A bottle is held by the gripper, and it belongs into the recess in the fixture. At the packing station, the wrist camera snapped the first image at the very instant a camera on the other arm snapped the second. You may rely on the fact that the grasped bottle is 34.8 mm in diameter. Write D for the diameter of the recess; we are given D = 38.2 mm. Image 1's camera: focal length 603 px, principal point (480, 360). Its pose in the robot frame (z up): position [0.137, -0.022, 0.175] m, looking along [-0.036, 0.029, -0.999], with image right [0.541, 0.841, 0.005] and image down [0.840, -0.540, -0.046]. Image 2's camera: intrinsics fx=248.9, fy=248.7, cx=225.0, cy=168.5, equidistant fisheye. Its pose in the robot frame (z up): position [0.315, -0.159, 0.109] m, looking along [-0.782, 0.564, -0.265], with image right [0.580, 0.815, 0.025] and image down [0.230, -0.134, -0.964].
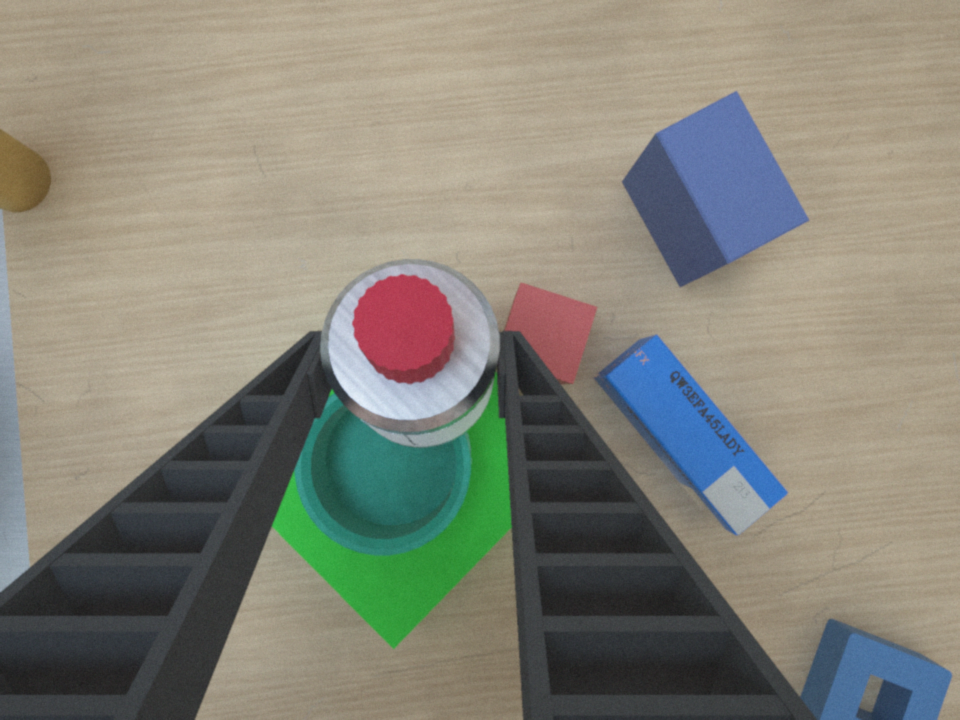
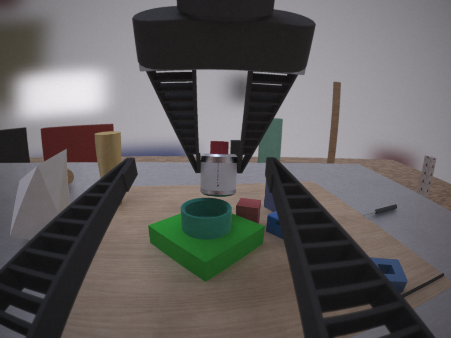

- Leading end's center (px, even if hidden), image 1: (423, 379)
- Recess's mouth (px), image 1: (382, 466)
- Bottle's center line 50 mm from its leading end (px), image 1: (403, 322)
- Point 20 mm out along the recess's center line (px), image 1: (368, 478)
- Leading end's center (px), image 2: (218, 193)
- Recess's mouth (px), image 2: (206, 206)
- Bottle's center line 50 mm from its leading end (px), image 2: (219, 141)
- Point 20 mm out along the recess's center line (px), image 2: (206, 185)
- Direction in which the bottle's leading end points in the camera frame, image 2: [-0.03, 1.00, 0.08]
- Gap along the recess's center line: 0.0042 m
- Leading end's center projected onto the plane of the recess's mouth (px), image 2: (217, 197)
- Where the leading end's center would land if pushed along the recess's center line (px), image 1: (424, 379)
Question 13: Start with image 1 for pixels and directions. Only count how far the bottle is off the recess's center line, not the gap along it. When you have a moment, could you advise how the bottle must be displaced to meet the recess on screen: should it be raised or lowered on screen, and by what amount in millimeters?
Lowered, 22.5 mm
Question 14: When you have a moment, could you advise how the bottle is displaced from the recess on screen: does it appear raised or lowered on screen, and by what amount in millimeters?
Raised, 22.5 mm
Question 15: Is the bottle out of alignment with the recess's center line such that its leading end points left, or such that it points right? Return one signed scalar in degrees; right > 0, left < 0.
-1
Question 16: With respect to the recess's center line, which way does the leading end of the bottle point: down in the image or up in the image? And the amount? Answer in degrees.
Down, 11°
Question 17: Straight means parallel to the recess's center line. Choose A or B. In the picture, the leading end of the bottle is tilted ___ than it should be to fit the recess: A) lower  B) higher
A
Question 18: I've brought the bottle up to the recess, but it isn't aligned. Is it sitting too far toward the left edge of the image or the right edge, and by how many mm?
The right edge, 10.9 mm
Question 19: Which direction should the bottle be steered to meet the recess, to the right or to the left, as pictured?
It should be steered to the left.
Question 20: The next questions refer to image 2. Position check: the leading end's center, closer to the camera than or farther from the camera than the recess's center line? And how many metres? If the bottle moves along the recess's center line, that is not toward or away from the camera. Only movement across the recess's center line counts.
Farther, 0.0225 m
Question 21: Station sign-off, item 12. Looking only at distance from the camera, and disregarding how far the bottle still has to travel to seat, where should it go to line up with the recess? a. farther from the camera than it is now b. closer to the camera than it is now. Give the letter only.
b
